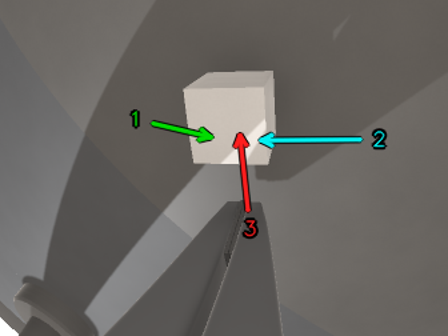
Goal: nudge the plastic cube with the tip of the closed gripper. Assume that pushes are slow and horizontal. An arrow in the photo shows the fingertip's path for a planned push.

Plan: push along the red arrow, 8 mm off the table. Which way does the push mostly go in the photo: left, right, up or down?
up

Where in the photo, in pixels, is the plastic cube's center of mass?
(234, 114)

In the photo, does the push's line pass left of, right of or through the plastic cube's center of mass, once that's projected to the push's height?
Through it

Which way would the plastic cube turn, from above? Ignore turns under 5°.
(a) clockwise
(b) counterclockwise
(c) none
c
